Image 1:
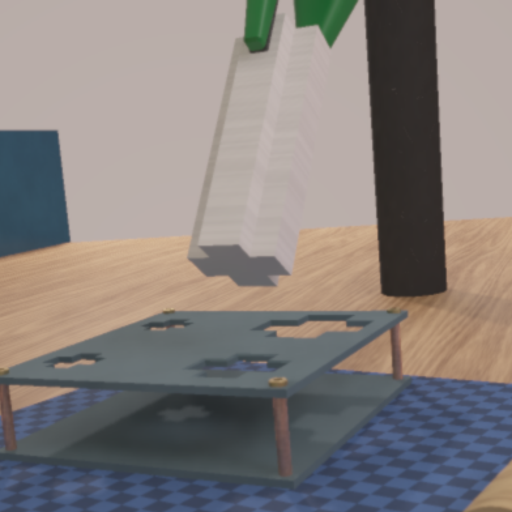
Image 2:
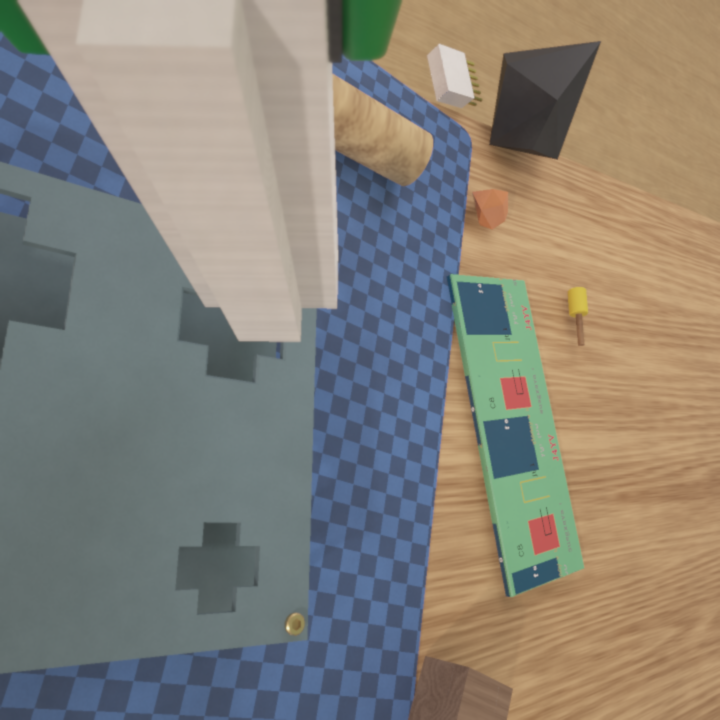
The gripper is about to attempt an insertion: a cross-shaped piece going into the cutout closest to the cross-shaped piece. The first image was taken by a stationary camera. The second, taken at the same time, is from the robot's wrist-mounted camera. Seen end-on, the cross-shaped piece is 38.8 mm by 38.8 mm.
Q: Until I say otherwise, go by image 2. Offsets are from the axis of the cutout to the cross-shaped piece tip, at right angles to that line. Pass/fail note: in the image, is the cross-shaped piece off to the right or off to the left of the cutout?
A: Off to the left
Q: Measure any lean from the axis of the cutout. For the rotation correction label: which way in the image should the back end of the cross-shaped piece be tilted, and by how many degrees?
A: Right, 33.5°
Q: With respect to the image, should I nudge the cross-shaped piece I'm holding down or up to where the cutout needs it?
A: down
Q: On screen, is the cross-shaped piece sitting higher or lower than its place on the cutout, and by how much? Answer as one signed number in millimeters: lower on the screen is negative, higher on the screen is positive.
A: +2 mm
